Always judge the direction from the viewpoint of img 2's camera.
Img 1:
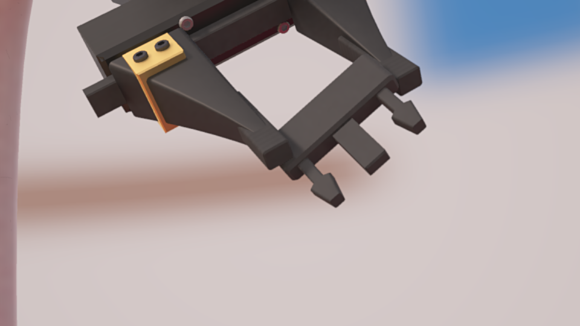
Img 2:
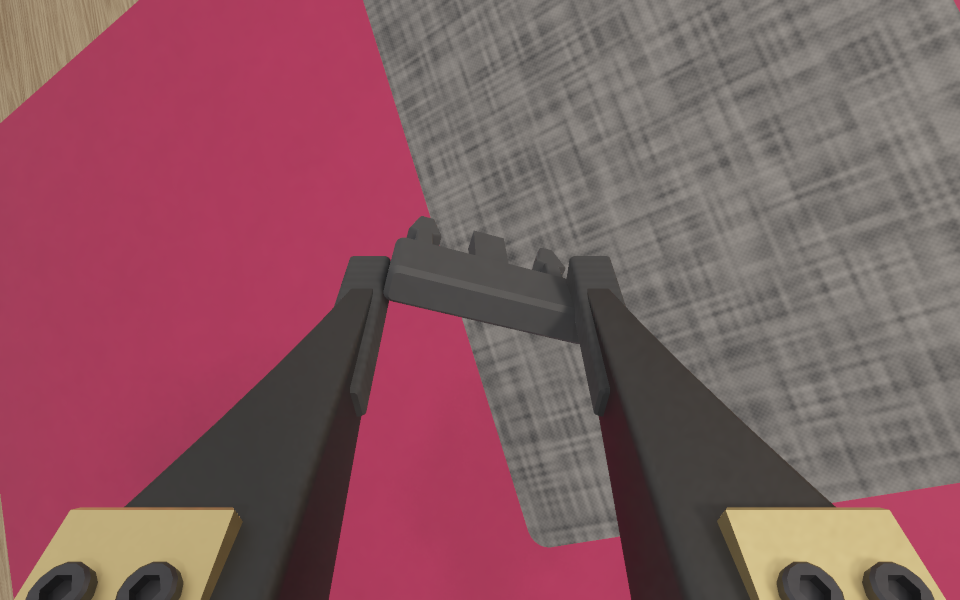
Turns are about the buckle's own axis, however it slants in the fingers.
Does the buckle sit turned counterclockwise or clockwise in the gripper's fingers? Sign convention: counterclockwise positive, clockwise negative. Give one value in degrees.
-17
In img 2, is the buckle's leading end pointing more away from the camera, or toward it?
Away
